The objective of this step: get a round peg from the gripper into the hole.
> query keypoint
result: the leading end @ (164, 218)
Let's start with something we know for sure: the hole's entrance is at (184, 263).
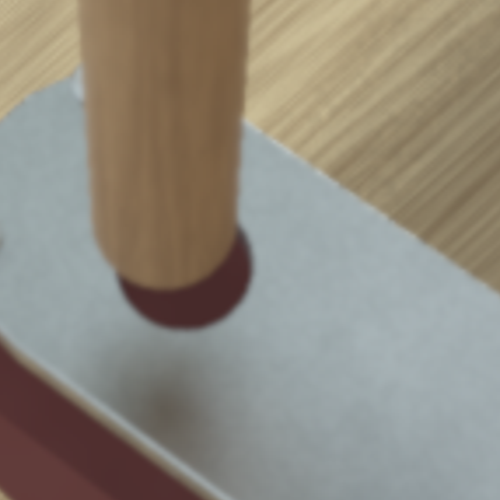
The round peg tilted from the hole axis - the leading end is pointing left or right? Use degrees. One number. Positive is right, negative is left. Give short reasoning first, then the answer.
Leading end at (164, 218)
30 mm back along its center line: (164, 62)
If it were straight, that would be at (162, 70)
The difference has a component of 1.5 px right
At about 14.23 px/mm, that's 1.5 / 14.23 = 0.1 mm
Its rear end leans asin(0.1 / 30) = 0° that way
Answer: 0
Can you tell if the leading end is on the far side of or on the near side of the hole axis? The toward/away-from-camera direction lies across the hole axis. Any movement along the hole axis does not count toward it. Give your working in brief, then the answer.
Leading end at (164, 218), hole at (184, 263)
Gap along the axis ≈ 25.1 mm
Pushed straight in, it lands at (165, 317)
Its miss has a component of 54.5 px to the near side
Scale that way ≈ 10.97 px/mm
Offset = 54.5 / 10.97 = 5.0 mm
Answer: Near side
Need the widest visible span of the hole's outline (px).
139 px
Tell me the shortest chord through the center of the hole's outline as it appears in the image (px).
133 px
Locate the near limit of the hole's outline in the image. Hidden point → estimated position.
(184, 331)
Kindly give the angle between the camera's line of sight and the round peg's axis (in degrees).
21°
